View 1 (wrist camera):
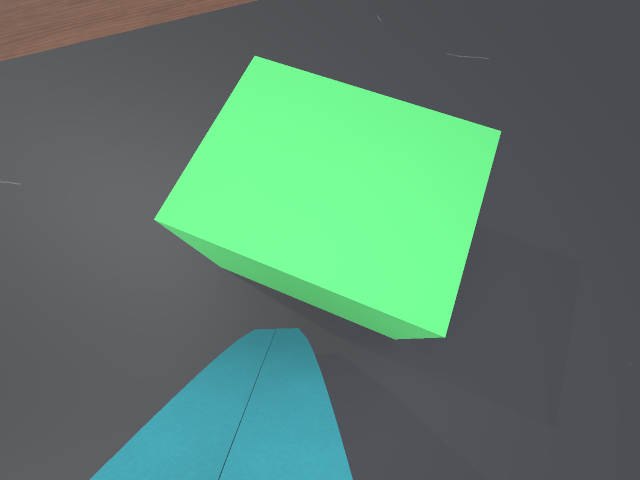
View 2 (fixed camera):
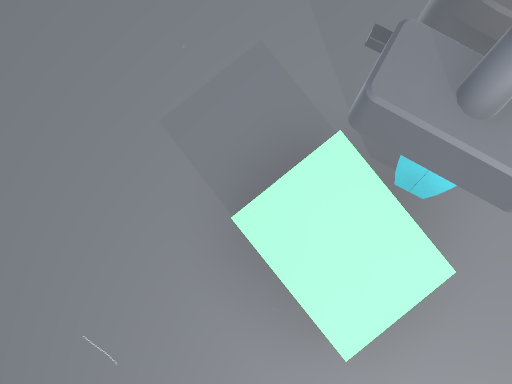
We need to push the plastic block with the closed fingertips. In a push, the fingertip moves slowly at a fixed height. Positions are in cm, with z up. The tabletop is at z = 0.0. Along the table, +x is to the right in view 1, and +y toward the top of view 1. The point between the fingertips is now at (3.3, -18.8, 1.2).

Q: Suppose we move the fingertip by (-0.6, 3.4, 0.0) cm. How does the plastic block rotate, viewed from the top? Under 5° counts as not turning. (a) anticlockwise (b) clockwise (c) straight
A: b

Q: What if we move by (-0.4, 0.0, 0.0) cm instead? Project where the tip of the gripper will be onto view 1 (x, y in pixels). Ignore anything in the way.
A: (266, 349)

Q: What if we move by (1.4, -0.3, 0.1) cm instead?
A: (316, 358)
